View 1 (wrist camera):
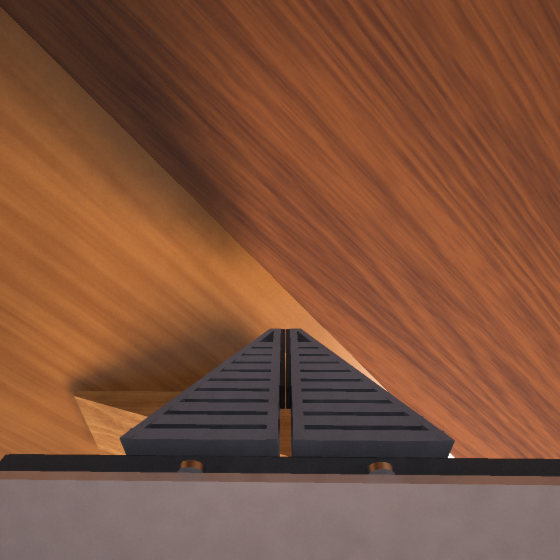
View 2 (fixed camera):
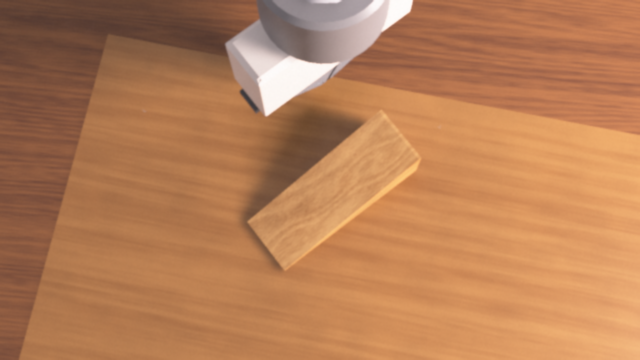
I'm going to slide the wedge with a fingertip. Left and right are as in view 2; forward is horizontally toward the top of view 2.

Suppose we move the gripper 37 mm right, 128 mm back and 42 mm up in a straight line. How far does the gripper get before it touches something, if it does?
All the way
